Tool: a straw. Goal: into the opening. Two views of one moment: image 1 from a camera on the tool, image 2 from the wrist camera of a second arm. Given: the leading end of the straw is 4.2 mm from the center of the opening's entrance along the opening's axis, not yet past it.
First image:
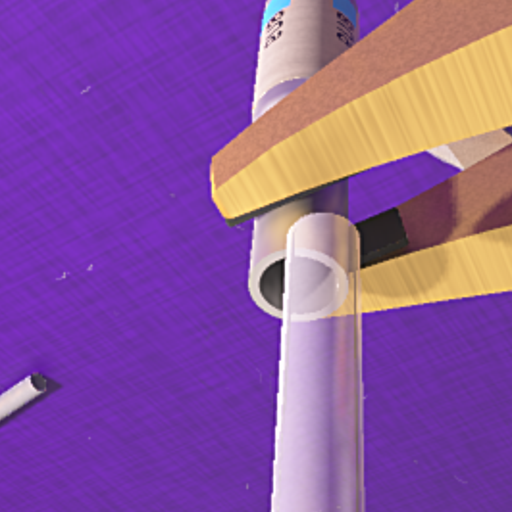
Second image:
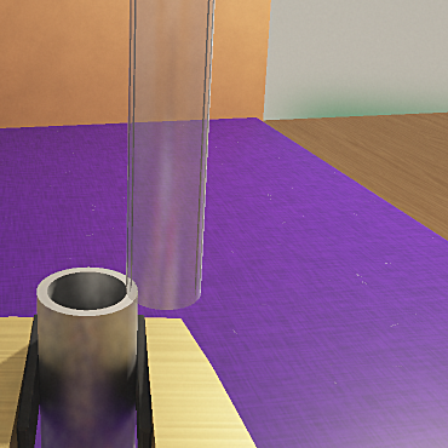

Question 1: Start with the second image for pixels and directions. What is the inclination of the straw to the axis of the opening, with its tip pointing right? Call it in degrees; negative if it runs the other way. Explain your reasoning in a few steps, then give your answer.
Tip at [163, 290]
30 mm back along its center line: [170, 52]
If it were straight, that would be at [170, 52]
The difference has a component of 0.1 px left
At about 8.9 px/mm, that's 0.1 / 8.9 = 0.0 mm
Its back end leans asin(0.0 / 30) = 0° that way
Answer: 0
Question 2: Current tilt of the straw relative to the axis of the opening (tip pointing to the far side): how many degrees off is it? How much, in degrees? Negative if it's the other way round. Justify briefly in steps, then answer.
If it were straight, the straw would be seen about 62° from end-on
It's seen about 62° from end-on
Its back end leans 62 - 62 = 0°
Answer: 0
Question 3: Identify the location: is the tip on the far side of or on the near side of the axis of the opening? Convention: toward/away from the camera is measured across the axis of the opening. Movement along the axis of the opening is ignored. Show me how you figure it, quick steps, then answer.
The second image: tip at [163, 290], opening at [87, 289]
The first image: tip at [323, 240], opening at [298, 285]
Let g be the gap along the axis, d the offset away from the second image's camera, and s the offset to the right in the second image
s ≈ 10.0 mm
In the second image it looks -0.2 mm out along the axis: 0.88 g + 0.47 d - 0.03 s = -0.2
In the first image it looks 2.9 mm across the axis (right is positive): -0.91 d - 0.41 s = 2.9
Solving: g = 4.2 mm, d = -7.7 mm
Answer: near side
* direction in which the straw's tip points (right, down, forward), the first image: [0.01, -0.67, 0.74]
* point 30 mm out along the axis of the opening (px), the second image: [86, 75]
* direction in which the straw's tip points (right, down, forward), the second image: [0.00, 0.95, 0.30]
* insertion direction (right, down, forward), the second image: [0.00, 0.96, 0.29]
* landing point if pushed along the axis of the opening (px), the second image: [162, 320]
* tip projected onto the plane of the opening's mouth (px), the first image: [324, 219]
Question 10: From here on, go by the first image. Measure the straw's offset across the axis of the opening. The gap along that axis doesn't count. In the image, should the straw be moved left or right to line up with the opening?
Left
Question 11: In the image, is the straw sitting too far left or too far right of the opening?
Right
